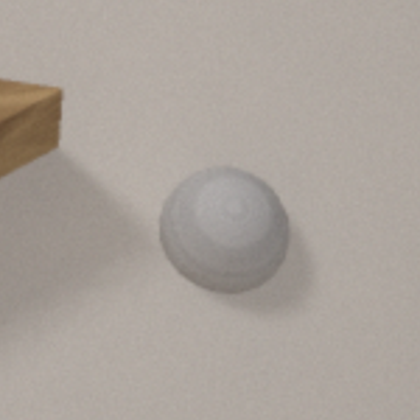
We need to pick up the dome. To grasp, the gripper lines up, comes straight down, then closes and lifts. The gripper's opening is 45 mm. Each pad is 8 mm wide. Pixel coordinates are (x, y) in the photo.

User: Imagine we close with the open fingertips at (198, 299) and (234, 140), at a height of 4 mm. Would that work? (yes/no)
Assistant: yes
